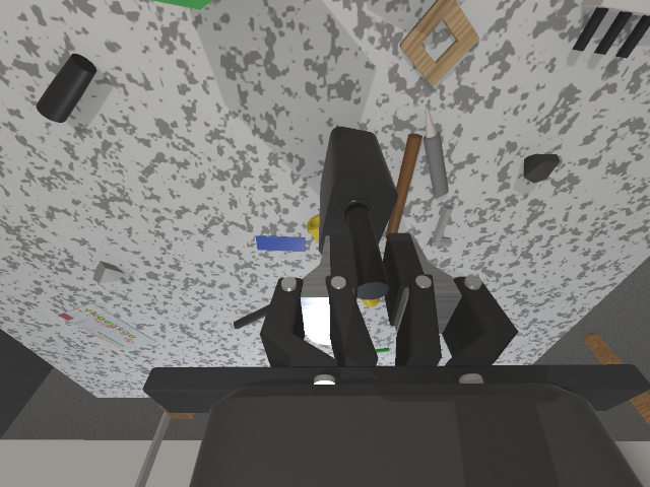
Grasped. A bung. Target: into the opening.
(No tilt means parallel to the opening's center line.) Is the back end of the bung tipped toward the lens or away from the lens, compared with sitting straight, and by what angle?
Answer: Away from the lens, 10°
